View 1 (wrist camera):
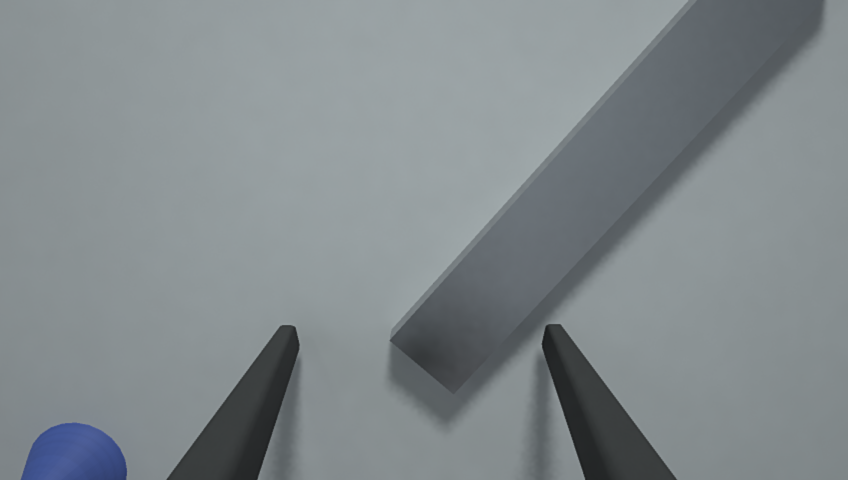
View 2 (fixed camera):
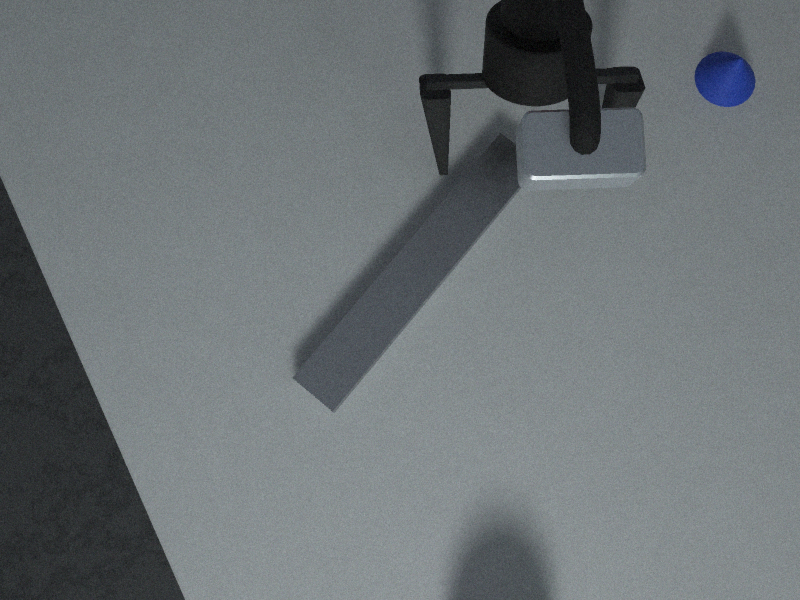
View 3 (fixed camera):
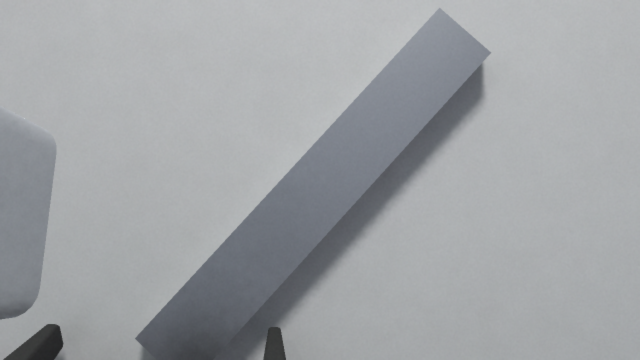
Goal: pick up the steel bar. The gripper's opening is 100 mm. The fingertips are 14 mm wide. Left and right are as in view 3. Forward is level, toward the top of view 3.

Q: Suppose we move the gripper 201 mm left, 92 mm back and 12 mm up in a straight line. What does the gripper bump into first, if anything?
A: The steel bar
